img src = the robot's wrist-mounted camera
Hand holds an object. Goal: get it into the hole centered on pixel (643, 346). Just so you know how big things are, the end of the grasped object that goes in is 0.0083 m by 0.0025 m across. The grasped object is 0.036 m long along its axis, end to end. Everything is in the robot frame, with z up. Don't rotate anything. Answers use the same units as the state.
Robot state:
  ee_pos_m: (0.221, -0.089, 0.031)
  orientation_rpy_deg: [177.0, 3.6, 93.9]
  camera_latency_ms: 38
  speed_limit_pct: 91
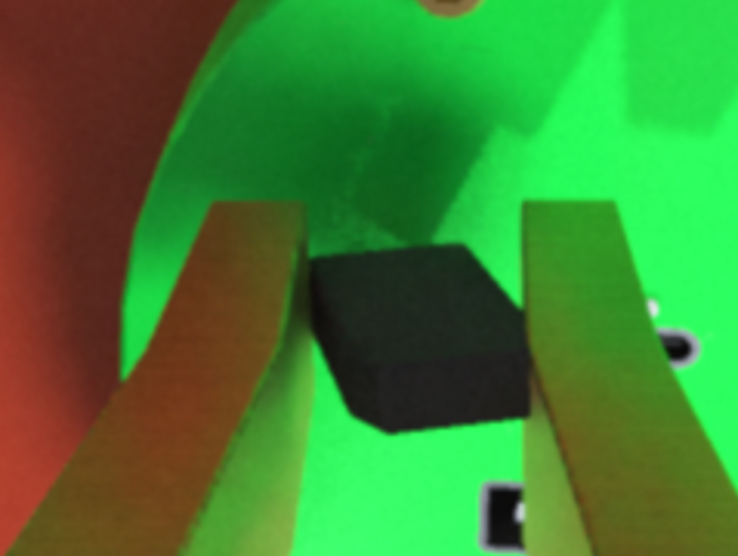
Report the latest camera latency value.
38 ms
